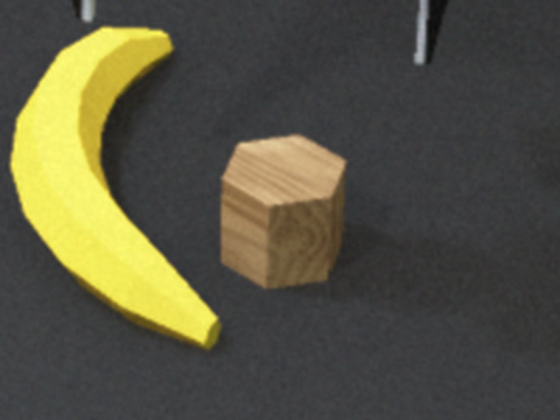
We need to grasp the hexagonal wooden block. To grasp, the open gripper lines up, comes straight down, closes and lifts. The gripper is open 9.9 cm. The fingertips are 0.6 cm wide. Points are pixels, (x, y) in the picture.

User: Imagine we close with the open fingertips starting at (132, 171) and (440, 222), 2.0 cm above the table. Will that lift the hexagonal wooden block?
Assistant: Yes.
